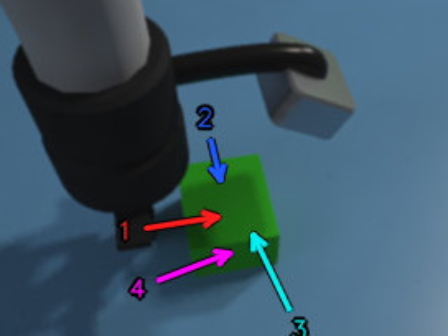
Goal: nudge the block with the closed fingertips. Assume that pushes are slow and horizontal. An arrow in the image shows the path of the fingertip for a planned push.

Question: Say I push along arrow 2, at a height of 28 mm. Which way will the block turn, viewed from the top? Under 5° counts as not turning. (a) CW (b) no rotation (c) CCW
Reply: b

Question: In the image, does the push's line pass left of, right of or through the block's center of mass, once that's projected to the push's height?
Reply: Through it

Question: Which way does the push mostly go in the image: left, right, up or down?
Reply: down
